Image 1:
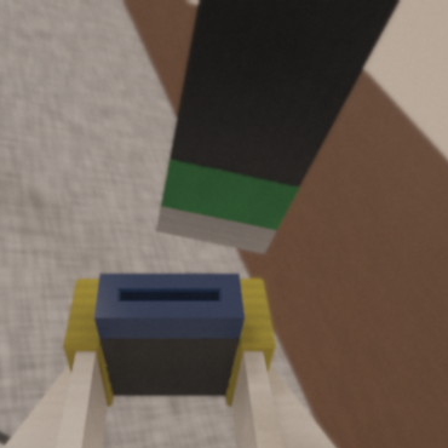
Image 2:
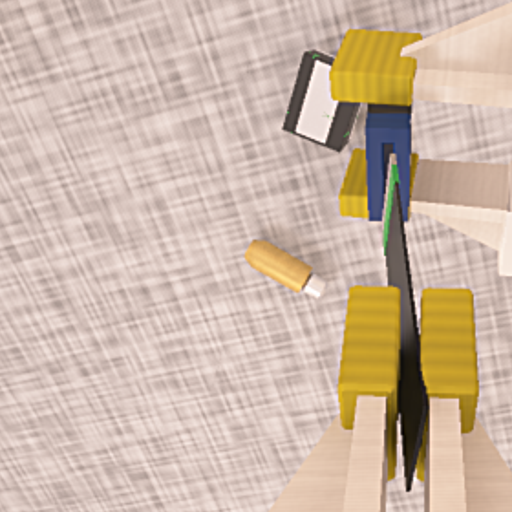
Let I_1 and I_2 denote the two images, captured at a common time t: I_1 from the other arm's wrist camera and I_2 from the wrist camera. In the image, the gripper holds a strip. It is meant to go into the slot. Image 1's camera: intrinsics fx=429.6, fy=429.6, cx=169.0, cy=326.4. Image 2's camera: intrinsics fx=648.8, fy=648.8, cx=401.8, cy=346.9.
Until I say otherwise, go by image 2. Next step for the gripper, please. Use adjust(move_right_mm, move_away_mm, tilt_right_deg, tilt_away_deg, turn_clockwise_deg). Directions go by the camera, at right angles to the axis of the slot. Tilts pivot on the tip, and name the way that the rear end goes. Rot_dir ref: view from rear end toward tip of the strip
adjust(-0.2, 4.8, -5, 9, -7)

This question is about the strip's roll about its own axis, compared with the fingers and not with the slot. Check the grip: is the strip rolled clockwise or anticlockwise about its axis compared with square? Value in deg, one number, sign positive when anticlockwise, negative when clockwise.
-6.5
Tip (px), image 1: [210, 240]
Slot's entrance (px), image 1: [169, 294]
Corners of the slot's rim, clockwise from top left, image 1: [119, 289], [219, 289], [220, 299], [118, 299]
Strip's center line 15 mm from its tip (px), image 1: [251, 125]
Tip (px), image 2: [388, 190]
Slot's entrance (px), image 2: [388, 178]
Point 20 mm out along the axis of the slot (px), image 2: [382, 249]
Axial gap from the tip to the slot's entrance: 11 mm
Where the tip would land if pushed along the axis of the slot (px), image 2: [390, 155]
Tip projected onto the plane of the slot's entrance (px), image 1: [204, 297]

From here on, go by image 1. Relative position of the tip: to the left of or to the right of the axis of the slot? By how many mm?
5 mm right

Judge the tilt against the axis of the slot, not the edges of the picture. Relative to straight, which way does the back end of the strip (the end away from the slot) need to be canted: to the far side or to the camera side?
Far side
